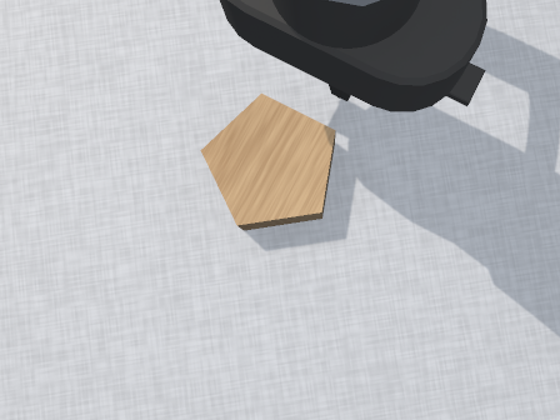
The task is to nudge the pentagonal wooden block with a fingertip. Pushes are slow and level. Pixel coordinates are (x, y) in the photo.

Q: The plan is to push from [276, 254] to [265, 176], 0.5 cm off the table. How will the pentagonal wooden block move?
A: It slides, and turns clockwise by about 25° (seen from above).
